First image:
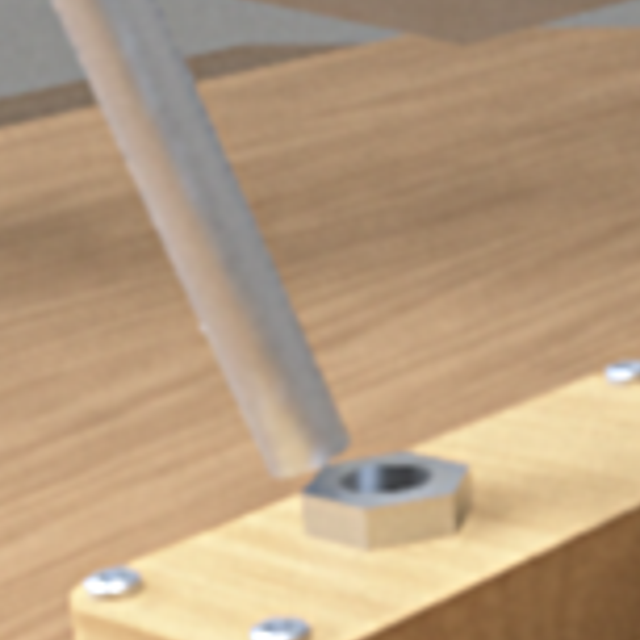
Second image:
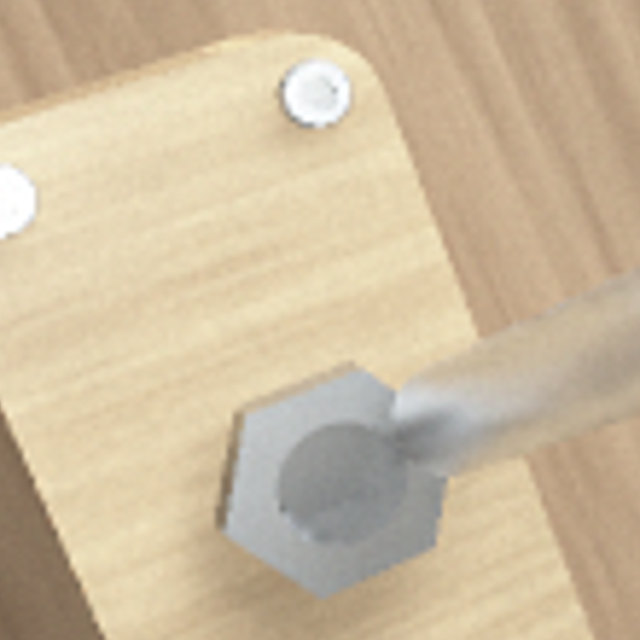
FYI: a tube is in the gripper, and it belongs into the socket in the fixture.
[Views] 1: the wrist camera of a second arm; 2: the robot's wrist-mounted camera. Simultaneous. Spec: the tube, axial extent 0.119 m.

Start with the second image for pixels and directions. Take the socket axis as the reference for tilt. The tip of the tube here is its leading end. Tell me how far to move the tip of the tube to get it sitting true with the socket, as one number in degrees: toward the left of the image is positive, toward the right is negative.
-6.5°
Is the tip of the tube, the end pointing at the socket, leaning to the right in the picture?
No
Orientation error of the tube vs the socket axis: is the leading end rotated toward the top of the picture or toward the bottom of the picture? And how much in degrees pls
down, 16.5°
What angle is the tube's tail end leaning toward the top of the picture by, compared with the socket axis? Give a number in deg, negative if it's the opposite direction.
16.5
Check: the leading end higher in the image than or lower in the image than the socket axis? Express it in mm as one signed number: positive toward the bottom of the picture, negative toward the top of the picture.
-4.9
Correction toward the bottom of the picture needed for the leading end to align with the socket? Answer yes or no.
yes
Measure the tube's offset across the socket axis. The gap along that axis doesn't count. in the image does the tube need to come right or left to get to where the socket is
left
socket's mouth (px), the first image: (386, 478)
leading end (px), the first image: (310, 455)
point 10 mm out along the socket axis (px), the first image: (378, 391)
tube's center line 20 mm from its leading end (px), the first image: (238, 296)
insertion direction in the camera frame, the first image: [0.10, 0.92, 0.37]
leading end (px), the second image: (450, 419)
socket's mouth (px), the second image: (342, 483)
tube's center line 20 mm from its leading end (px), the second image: (540, 382)
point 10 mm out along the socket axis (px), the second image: (369, 506)
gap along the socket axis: 1.7 mm
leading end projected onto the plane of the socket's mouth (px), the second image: (445, 416)
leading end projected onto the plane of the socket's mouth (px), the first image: (312, 470)
